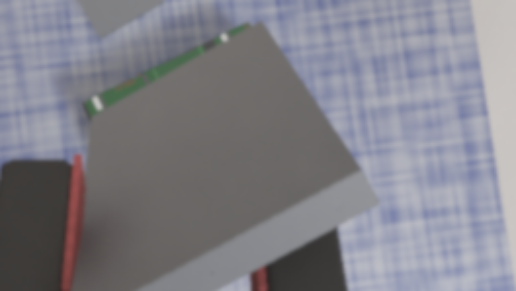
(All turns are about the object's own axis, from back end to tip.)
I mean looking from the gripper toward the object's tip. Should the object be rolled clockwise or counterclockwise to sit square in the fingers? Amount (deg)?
30 deg clockwise

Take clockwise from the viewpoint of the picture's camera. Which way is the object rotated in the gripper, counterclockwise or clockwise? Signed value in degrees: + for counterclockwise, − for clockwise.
30
